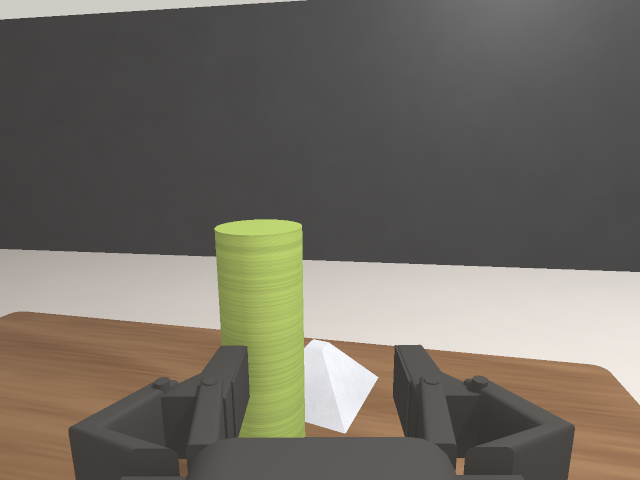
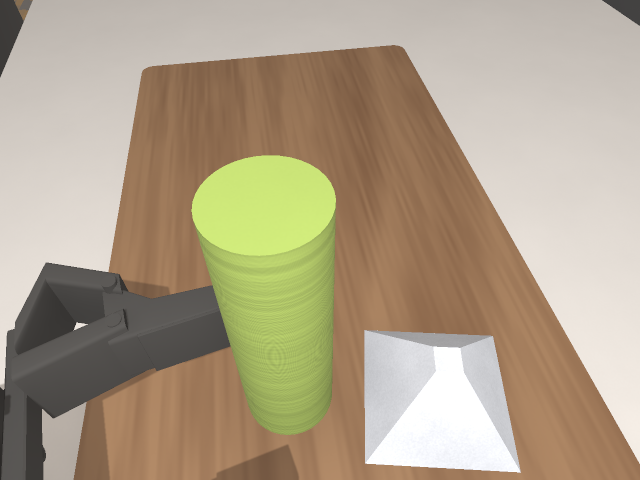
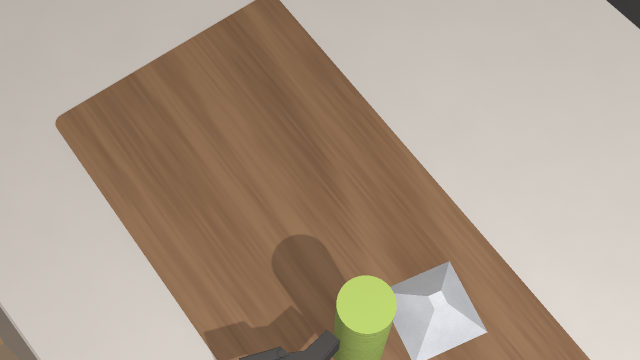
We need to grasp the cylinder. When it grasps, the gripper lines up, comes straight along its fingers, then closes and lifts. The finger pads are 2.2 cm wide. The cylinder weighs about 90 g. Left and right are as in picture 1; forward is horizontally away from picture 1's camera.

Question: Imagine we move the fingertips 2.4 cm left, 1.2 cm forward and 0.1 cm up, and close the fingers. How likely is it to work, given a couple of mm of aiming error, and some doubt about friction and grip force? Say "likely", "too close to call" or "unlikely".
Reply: too close to call
